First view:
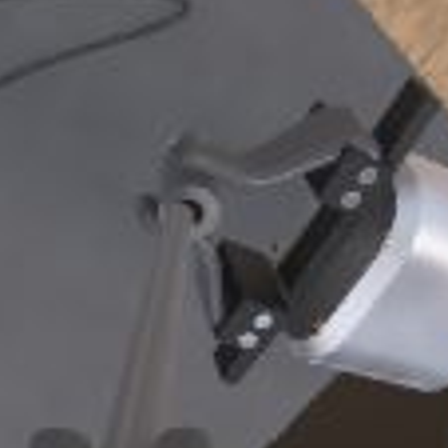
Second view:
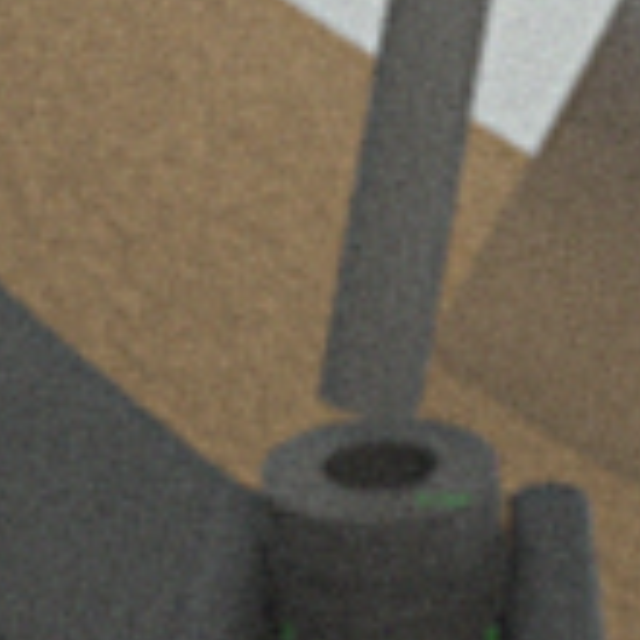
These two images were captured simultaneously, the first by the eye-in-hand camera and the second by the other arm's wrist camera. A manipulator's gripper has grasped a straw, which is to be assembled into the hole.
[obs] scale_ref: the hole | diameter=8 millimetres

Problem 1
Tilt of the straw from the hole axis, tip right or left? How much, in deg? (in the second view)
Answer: 14° left
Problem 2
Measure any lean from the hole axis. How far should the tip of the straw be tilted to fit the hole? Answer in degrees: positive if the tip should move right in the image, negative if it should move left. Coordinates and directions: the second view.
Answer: +14°
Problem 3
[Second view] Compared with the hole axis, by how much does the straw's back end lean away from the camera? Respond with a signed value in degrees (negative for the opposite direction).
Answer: 8
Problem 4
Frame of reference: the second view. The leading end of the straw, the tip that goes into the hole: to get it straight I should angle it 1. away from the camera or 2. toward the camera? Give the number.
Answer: 1
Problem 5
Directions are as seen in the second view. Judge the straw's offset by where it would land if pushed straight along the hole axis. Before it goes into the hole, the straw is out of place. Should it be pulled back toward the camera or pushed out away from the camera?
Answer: Pulled back
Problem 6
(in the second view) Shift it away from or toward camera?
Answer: Toward
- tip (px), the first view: (179,216)
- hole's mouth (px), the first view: (189,213)
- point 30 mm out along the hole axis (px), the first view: (189,272)
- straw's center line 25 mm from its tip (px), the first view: (174,239)
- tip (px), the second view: (368,403)
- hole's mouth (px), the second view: (379,465)
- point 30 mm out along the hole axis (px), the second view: (345,46)
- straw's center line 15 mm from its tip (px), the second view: (403,201)
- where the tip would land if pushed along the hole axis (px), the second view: (373,448)
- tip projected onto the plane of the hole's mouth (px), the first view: (179,210)
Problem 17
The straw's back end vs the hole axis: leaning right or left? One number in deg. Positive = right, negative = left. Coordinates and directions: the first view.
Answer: -2
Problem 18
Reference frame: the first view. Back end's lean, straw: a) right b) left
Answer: b
